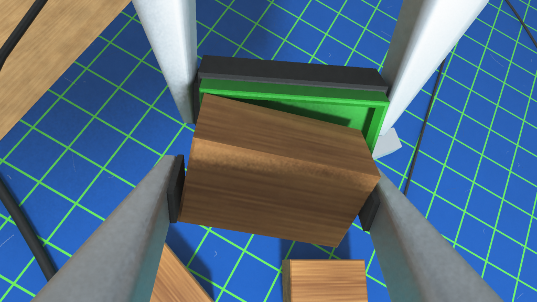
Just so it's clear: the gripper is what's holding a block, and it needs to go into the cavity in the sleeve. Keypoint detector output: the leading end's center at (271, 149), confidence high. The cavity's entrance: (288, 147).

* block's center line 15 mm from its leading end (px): (273, 178)
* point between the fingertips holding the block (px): (271, 174)
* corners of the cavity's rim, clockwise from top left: (210, 99), (377, 110), (353, 186), (210, 179)
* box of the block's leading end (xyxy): [192, 94, 356, 193]
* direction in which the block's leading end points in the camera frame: [-0.03, -0.60, 0.80]
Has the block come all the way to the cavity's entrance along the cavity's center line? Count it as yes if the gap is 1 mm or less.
yes
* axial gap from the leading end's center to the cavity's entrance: 0 mm
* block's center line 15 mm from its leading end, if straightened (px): (273, 178)
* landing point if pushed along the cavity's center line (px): (271, 149)
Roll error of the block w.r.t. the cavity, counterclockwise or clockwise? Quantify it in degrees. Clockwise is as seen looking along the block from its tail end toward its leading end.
11° clockwise
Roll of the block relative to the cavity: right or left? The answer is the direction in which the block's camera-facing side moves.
right
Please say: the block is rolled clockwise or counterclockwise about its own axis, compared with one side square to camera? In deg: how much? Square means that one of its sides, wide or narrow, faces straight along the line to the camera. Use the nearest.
19° clockwise
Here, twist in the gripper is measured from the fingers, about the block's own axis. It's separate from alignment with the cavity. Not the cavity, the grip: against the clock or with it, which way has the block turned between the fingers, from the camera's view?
with
